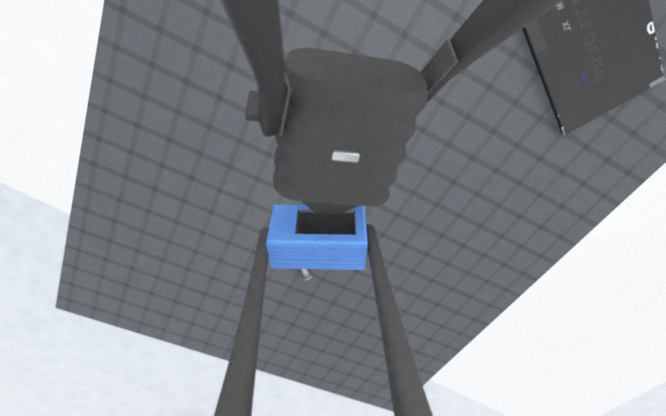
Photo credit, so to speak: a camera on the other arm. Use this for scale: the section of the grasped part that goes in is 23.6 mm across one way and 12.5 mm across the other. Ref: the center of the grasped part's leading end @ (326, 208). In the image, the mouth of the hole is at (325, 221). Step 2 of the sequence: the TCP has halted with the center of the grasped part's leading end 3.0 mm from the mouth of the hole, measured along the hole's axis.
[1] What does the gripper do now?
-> Tilt the grasped part's back end 9° left, pivoting on its tip. Turn it 4° clockwise, as seen from its back end. Shift the grasped part 4.9 mm closer to the camera. Then guide it straight in.
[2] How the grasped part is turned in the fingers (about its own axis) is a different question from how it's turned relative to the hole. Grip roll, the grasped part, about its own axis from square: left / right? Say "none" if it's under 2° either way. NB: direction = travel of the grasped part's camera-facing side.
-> left
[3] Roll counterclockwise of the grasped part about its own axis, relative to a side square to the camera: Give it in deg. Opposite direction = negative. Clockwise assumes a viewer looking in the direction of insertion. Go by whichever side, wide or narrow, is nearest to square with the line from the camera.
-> +12
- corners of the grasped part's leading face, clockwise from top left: (314, 203), (337, 205), (338, 214), (314, 212)
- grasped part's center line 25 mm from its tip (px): (336, 164)
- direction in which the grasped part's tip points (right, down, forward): [-0.17, 0.68, 0.71]
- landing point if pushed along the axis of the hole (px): (326, 213)
